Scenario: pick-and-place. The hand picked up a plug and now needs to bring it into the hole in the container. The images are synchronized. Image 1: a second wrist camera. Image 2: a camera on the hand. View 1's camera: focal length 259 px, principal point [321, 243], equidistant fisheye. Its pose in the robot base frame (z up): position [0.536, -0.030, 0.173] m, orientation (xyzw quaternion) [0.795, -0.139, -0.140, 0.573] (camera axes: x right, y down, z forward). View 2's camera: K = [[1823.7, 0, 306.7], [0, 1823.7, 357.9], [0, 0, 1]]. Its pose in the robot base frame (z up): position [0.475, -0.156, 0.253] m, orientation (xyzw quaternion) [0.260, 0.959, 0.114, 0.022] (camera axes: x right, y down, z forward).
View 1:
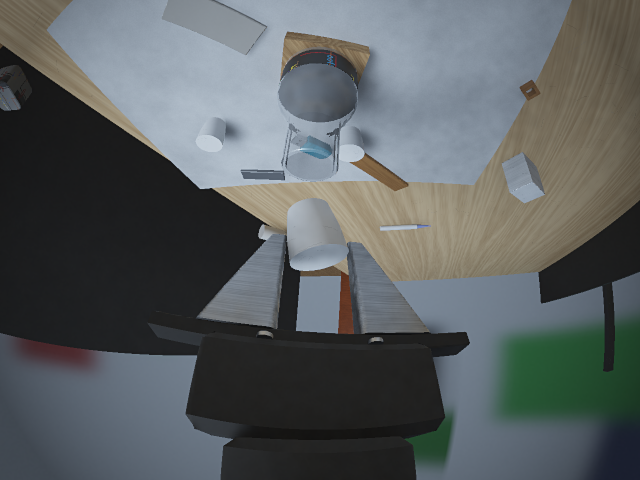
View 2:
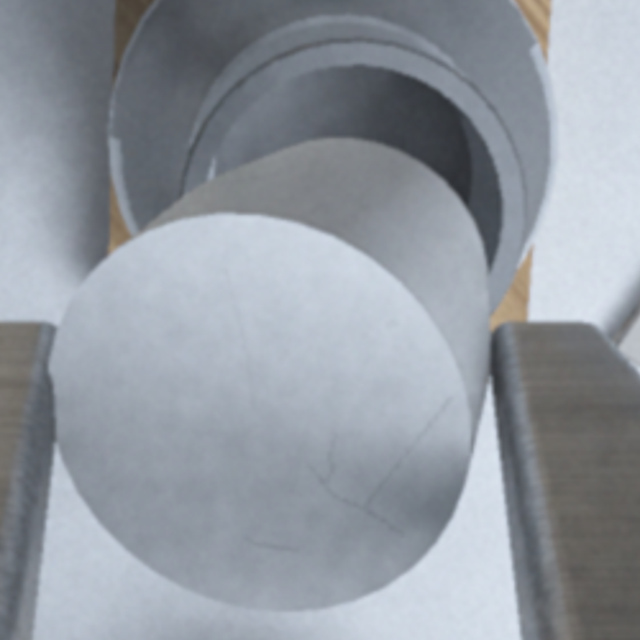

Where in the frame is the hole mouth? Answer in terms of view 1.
[309, 166]
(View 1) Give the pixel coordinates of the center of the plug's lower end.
[308, 211]
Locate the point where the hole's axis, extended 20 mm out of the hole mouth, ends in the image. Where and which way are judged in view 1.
[306, 199]
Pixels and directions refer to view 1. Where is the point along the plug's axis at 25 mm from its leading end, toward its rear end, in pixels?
[319, 257]
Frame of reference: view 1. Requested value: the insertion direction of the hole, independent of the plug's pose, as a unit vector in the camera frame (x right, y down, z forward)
[0.06, -0.95, 0.30]
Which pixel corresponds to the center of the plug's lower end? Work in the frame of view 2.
[348, 273]
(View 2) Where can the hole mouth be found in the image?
[353, 215]
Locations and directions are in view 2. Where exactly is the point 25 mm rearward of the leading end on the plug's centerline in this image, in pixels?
[257, 417]
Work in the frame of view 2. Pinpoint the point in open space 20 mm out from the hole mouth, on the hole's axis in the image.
[364, 255]
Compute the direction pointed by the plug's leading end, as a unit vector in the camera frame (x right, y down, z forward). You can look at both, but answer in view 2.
[0.24, -0.39, 0.89]
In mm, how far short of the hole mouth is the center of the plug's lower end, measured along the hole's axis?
26 mm
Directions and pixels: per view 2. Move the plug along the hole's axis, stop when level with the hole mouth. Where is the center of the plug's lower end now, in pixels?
[336, 218]
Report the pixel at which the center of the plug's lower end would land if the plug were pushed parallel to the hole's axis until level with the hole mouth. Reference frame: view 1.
[312, 166]
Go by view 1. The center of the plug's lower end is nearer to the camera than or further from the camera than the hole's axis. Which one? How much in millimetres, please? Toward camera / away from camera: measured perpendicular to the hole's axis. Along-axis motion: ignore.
0 mm
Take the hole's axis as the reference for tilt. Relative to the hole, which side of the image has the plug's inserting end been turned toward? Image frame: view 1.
Left
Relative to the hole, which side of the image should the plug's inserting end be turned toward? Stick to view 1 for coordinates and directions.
Right
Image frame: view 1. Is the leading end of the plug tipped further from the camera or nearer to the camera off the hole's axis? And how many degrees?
Further, 10°
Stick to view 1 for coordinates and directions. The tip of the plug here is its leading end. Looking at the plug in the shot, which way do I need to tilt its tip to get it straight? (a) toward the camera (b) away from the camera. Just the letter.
a
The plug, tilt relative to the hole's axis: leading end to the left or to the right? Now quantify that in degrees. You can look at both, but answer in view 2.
Right, 15°
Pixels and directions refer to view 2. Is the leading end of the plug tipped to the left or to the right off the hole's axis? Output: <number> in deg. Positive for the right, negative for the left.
15
